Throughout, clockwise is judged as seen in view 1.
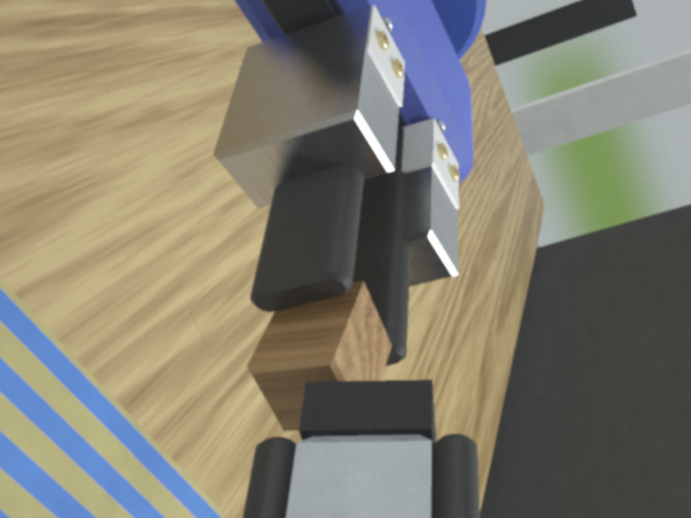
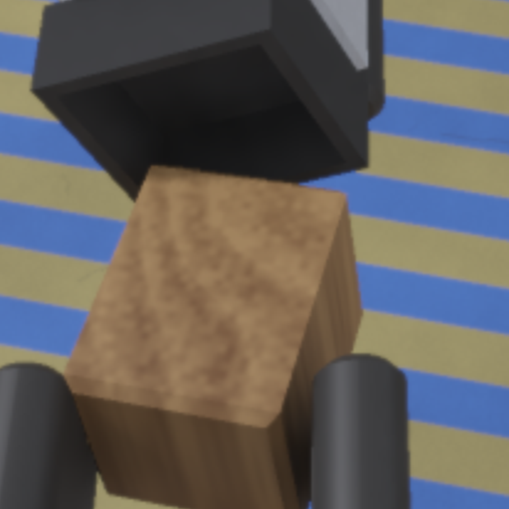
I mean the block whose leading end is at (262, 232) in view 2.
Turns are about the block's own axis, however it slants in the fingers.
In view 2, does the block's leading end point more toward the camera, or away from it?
Away
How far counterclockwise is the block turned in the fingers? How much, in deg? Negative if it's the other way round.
-3
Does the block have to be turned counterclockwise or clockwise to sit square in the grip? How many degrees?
3 degrees counterclockwise
